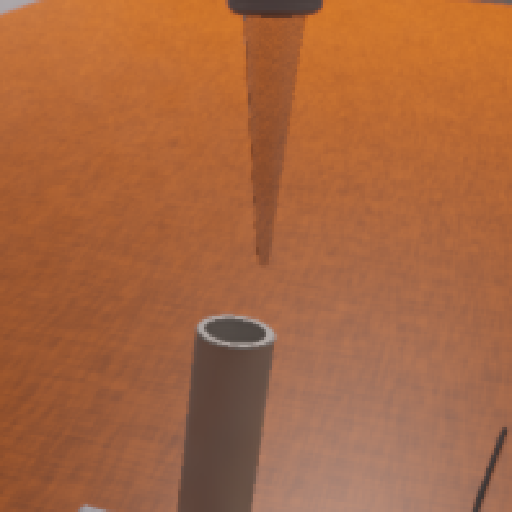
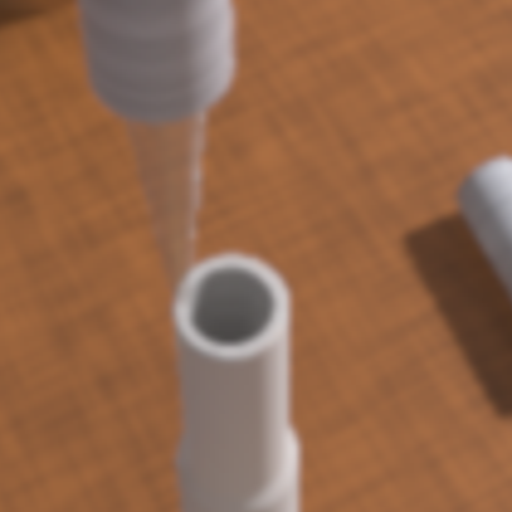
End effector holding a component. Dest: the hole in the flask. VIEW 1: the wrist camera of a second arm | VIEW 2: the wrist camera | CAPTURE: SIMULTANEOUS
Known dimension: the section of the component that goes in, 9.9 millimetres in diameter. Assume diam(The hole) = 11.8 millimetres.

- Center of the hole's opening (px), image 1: (235, 330)
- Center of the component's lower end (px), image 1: (262, 264)
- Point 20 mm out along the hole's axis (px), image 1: (247, 230)
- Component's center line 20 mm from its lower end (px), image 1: (268, 150)
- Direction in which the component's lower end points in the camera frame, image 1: [0.01, 0.92, 0.40]
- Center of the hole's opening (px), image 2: (230, 305)
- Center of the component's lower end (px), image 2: (180, 299)
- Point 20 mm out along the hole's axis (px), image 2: (227, 226)
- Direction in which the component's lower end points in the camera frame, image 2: [0.01, 0.73, 0.69]
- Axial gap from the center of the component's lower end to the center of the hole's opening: 0.0175 m
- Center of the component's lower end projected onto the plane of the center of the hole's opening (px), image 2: (186, 365)
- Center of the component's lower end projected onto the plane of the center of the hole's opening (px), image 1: (251, 353)
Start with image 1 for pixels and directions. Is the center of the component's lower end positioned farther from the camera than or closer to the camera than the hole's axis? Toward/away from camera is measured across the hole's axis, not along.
Closer
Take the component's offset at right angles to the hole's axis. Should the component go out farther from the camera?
Yes
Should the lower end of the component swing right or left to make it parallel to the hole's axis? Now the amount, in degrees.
4° left
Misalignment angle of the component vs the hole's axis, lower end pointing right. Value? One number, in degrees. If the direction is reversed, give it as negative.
+4
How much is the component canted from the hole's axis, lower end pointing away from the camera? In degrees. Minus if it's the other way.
-3
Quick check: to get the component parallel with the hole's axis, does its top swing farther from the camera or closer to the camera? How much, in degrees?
3° closer
